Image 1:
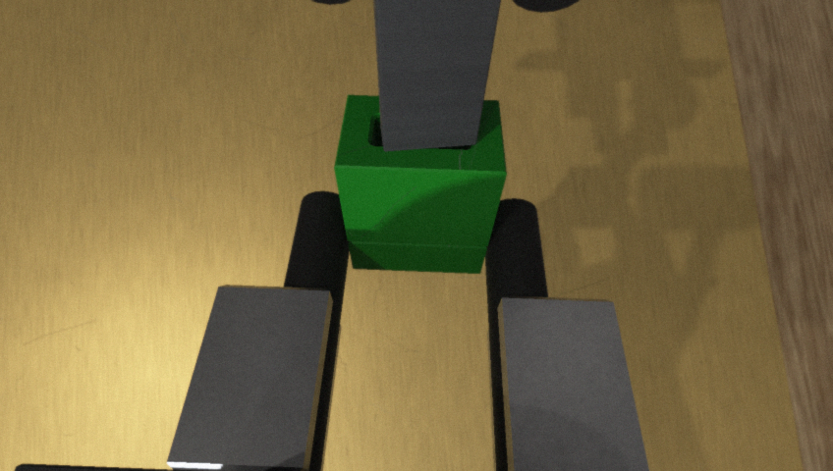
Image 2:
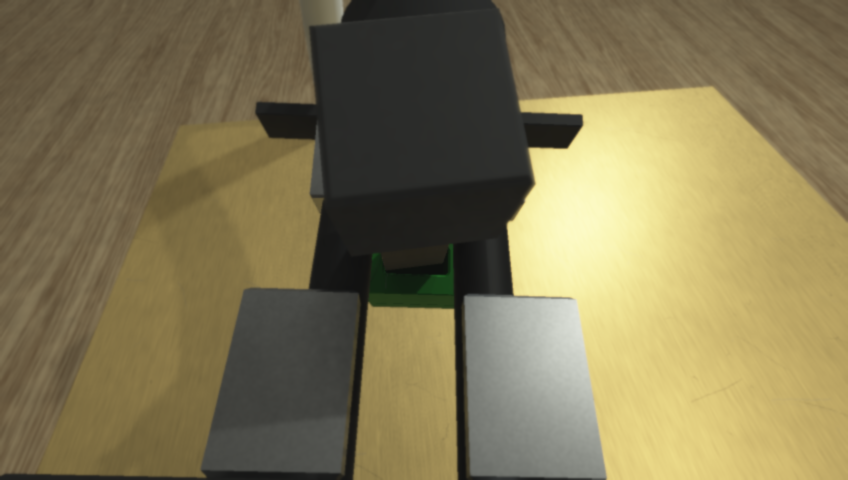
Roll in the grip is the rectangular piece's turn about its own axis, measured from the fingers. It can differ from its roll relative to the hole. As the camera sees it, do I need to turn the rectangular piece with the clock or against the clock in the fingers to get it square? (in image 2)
with

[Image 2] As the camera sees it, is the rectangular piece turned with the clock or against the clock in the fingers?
against

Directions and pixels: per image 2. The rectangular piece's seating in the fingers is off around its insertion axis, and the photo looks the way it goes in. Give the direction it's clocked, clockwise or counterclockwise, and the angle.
counterclockwise, 9°

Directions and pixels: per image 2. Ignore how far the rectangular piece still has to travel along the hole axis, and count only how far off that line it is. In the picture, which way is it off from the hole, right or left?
left

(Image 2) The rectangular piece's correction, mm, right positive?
1 mm

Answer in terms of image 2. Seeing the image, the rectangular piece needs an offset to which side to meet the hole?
The right

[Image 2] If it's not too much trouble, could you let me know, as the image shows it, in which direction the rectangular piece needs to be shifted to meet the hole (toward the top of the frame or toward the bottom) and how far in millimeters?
Toward the bottom of the frame, 2 mm

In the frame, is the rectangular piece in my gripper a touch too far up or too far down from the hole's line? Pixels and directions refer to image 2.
up

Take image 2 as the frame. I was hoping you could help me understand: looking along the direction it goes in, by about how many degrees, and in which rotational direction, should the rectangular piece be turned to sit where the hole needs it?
9° clockwise

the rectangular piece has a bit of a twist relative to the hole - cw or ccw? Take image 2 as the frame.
ccw

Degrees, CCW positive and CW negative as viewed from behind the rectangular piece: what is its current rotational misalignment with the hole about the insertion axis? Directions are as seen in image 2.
9°
